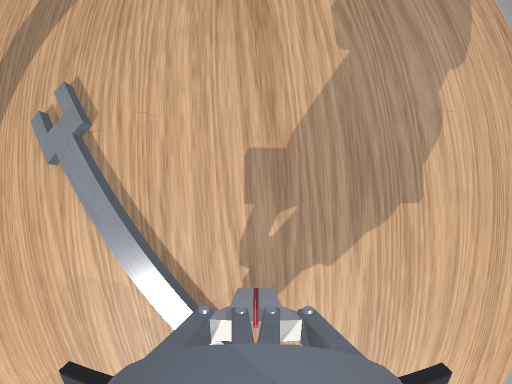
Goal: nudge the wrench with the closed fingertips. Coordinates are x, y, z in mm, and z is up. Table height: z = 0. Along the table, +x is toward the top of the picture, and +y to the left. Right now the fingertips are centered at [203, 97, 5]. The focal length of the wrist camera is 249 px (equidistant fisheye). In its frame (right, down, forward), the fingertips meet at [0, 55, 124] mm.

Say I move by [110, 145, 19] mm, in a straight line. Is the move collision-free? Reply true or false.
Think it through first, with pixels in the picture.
Path of the gripper's tip: [255, 296] to [27, 105]
Height above the table: 5 mm to 24 mm
Nothing is in the way.
Answer: true
